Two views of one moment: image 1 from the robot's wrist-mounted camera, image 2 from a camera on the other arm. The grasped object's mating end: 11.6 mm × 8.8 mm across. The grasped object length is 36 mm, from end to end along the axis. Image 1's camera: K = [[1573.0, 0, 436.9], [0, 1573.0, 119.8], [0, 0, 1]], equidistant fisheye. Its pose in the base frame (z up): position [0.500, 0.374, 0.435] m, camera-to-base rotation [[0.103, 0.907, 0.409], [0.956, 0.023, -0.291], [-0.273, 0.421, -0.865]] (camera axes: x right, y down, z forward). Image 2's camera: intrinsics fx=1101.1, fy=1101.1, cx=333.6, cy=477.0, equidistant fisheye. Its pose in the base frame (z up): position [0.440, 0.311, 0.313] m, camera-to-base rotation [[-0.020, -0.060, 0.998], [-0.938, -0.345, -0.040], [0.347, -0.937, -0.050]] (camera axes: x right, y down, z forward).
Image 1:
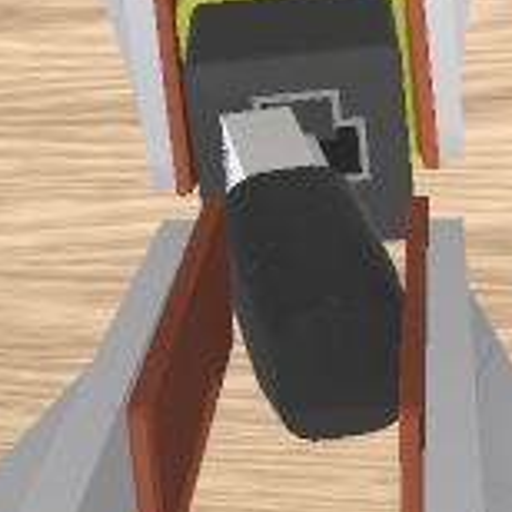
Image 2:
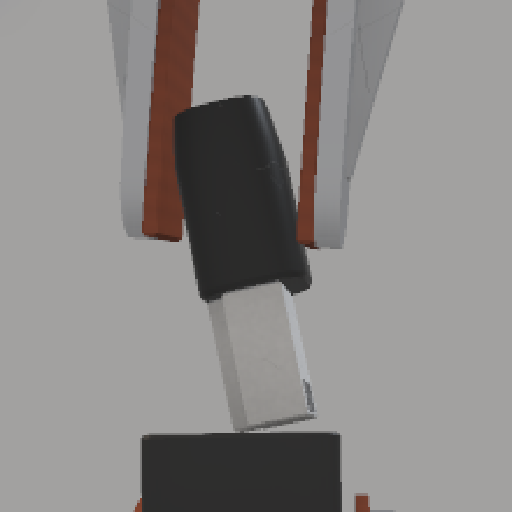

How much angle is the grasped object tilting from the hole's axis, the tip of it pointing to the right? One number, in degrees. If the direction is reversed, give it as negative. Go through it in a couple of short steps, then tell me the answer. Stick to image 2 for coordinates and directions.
Tip at [284, 422]
30 mm back along its center line: [232, 169]
If it were straight, that would be at [281, 162]
The difference has a component of 49.2 px to the left
At about 8.68 px/mm, that's 49.2 / 8.68 = 5.7 mm
Its tail end leans asin(5.7 / 30) = 11° that way, so its tip points to the right
Answer: 11
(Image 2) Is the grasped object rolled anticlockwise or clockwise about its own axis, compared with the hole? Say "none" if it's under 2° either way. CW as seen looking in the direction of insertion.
Clockwise
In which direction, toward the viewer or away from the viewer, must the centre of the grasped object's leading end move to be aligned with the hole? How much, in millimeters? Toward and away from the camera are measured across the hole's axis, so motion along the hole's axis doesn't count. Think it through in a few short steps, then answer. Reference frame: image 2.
Image 2: tip at [284, 422], hole at [247, 433]
Image 1: tip at [258, 163], hole at [302, 155]
Let g be the gap along the axis, d the offset away from image 2's camera, and s the offset to the right in image 2
s ≈ 4.2 mm
In image 2 it looks 1.2 mm out along the axis: 1.0 g - 0.01 d = 1.2
In image 1 it looks 0.7 mm out along the axis: 0.45 g + 0.88 d + 0.13 s = 0.7
Solving: g = 1.2 mm, d = -0.4 mm
Answer: Away, 0.4 mm
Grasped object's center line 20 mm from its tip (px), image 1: [300, 266]
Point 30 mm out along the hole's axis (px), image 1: [308, 321]
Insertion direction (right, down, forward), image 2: [0.01, 1.00, 0.03]
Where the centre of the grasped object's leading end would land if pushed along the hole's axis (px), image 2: [284, 432]
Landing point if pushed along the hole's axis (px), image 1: [258, 158]
